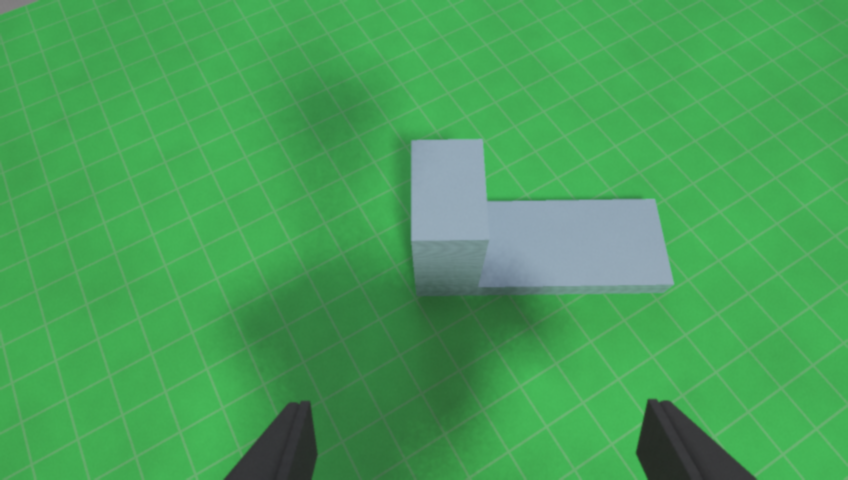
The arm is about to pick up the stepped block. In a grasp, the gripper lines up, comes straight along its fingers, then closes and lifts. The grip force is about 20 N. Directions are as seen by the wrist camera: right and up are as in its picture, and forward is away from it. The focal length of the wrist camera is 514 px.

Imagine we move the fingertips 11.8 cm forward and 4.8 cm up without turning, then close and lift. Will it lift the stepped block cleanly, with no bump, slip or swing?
Yes

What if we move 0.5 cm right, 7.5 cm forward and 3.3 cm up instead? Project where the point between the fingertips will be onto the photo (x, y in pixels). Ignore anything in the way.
(469, 267)

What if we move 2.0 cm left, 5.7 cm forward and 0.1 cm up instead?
(401, 364)
